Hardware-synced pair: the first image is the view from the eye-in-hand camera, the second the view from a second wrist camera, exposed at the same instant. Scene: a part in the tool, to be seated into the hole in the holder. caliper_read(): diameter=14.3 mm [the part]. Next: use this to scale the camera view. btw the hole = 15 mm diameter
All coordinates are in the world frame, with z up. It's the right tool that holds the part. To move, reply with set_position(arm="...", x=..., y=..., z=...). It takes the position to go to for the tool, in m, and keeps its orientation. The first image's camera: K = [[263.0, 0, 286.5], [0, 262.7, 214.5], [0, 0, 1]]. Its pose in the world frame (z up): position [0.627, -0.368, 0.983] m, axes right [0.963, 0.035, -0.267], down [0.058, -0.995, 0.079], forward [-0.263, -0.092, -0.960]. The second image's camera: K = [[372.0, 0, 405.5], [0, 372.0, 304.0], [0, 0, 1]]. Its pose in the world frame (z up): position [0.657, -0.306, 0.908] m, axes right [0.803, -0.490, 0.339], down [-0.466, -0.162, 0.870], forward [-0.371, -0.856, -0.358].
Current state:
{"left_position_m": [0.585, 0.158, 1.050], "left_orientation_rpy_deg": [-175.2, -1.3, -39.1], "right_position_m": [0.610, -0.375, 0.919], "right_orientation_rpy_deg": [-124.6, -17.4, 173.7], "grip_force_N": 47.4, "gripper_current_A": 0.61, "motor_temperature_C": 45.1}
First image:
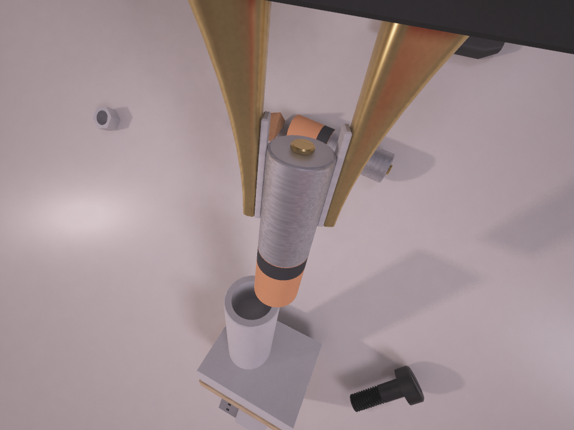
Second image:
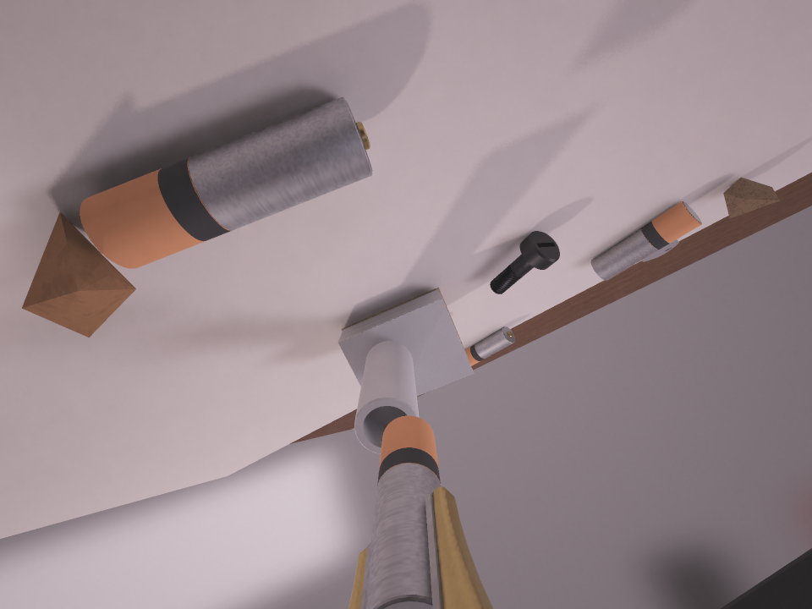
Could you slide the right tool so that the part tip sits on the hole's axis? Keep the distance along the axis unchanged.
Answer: set_position(arm="right", x=0.603, y=-0.374, z=0.920)
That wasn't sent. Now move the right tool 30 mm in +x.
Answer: set_position(arm="right", x=0.640, y=-0.375, z=0.919)
